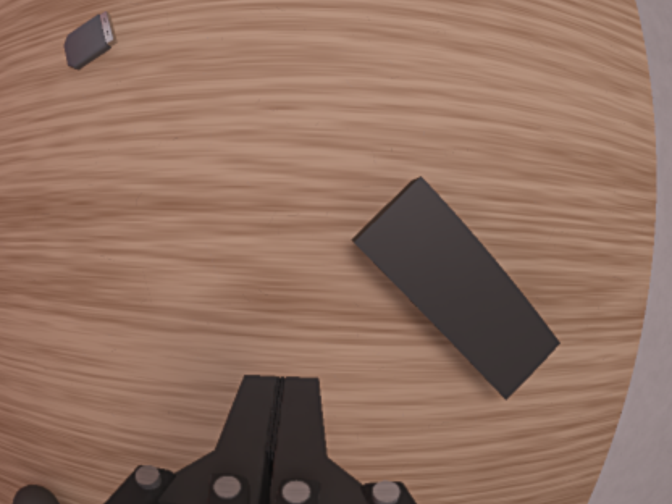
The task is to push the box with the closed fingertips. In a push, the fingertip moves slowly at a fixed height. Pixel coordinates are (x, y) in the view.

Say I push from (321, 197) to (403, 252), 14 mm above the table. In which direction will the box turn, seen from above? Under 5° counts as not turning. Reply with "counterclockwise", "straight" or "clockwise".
straight
